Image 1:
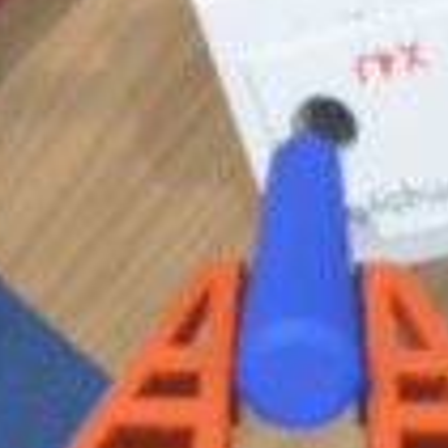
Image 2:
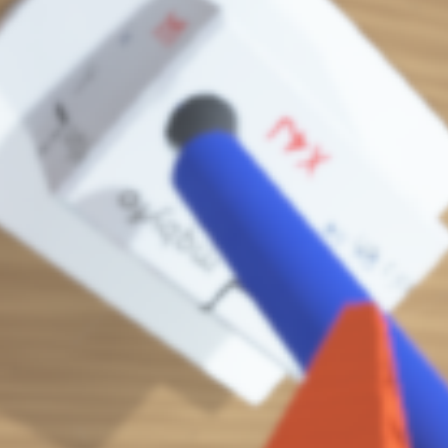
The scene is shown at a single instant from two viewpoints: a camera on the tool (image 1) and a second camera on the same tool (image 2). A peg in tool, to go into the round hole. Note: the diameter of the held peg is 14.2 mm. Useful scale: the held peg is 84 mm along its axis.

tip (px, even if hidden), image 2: x=205, y=164
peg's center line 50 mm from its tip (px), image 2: x=342, y=340
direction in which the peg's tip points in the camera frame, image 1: [0.03, -0.42, 0.91]
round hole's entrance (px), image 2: x=202, y=129
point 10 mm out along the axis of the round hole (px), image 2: x=216, y=146
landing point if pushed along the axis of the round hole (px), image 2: x=185, y=138
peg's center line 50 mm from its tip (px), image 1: x=302, y=266
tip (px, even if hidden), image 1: x=305, y=167
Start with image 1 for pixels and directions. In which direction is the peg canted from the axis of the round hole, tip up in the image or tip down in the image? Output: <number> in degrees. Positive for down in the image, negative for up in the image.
1.4
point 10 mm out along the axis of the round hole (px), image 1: x=312, y=142
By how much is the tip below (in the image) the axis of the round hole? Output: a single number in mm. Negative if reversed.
3.6
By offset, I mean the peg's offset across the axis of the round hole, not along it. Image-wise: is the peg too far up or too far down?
Too far down
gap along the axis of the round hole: 14.8 mm
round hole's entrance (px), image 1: x=323, y=129
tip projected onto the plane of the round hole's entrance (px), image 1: x=322, y=145
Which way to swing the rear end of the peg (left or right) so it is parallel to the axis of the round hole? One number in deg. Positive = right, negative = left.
-12.5
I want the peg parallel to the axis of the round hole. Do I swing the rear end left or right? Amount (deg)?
left, 12.5 degrees
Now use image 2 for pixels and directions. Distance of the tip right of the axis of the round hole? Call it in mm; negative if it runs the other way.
-3.4
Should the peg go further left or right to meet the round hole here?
right
